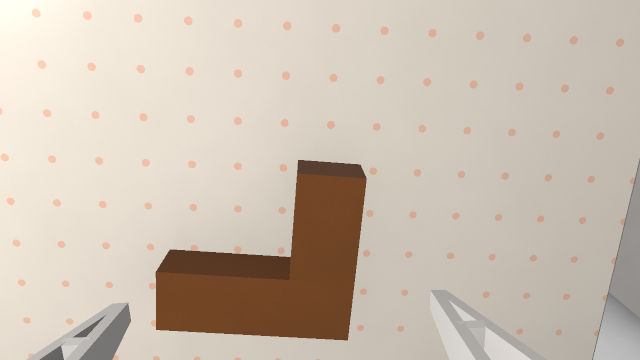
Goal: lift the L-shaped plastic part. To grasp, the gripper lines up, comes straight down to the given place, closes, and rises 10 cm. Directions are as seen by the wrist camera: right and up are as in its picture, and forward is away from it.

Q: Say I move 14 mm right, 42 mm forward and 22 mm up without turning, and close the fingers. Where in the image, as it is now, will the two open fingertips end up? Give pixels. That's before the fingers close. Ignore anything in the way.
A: [205, 229] and [441, 220]

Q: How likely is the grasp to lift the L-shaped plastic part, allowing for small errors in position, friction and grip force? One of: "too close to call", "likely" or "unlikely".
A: likely

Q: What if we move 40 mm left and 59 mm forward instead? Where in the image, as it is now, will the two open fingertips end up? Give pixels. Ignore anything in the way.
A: [91, 275] and [309, 266]

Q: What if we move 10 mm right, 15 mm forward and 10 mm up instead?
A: [174, 270] and [447, 259]

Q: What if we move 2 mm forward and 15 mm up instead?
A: [131, 263] and [428, 251]

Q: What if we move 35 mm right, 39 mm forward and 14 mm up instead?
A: [256, 250] and [494, 241]

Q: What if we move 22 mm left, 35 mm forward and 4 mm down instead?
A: [108, 296] and [353, 286]
